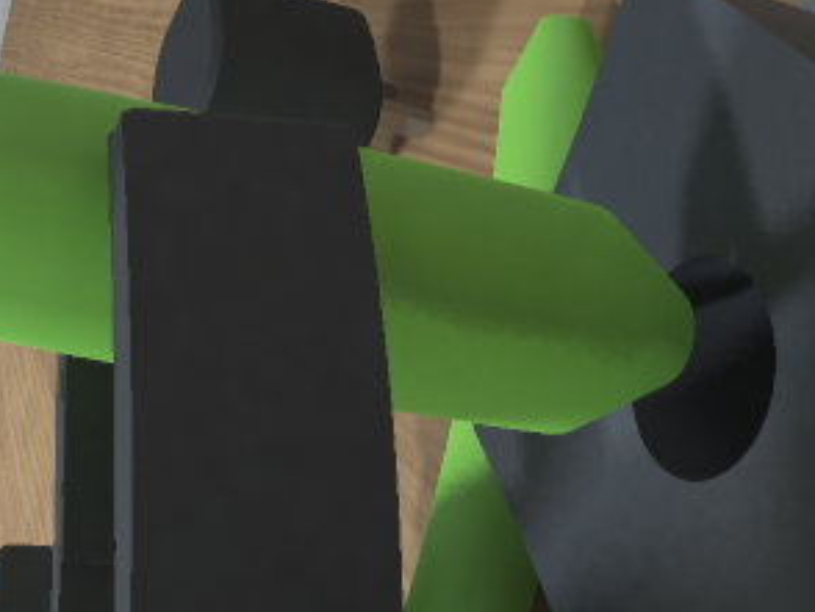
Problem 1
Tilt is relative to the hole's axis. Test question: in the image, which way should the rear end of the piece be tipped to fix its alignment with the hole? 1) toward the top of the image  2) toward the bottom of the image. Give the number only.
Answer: 2
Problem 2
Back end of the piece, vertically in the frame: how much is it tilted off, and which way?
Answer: 6.2°, up
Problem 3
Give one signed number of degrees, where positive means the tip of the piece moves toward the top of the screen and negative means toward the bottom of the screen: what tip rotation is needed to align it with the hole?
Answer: 6.2
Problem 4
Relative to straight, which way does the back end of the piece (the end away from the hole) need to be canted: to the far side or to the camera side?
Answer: Camera side
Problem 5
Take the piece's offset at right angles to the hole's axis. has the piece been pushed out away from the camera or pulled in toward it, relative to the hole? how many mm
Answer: pushed out away from the camera, 1.9 mm
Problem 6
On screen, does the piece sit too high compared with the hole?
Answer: Yes
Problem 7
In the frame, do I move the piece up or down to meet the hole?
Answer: down
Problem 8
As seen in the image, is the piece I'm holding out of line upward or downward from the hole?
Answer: upward
